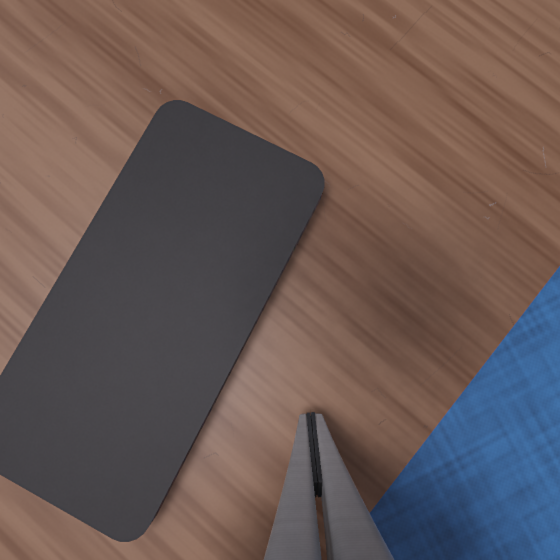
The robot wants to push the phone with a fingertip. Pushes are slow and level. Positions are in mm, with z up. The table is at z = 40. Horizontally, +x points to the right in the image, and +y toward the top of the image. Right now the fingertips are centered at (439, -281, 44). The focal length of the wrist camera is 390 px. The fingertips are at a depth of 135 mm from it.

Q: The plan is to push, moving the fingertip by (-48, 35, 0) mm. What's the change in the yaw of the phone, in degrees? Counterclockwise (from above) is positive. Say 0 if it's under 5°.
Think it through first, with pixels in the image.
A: The push goes from (310, 419) to (174, 318).
In the image, it goes mostly left.
The center of mass is at (156, 305).
The push's line passes through the center of mass.
Pushing left, through the center of mass, slides it with almost no turn.
Answer: 0
